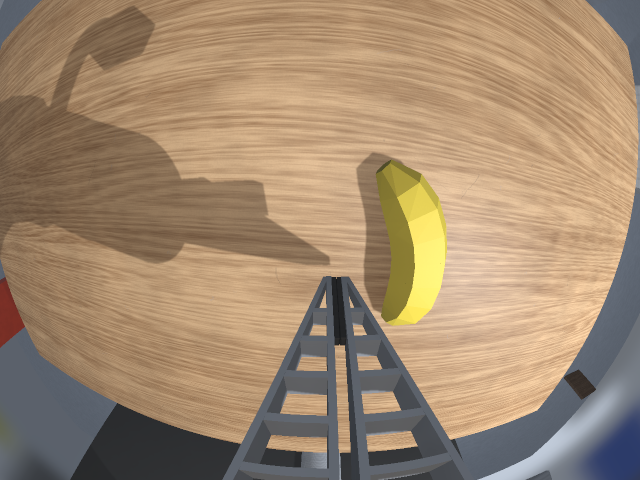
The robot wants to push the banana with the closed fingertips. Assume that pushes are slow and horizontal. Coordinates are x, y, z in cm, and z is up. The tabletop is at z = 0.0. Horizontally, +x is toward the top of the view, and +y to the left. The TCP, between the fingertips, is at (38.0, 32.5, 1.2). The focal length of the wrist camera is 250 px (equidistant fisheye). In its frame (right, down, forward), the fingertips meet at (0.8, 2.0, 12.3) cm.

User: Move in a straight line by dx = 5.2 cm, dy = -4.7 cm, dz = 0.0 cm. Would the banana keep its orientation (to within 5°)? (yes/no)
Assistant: no
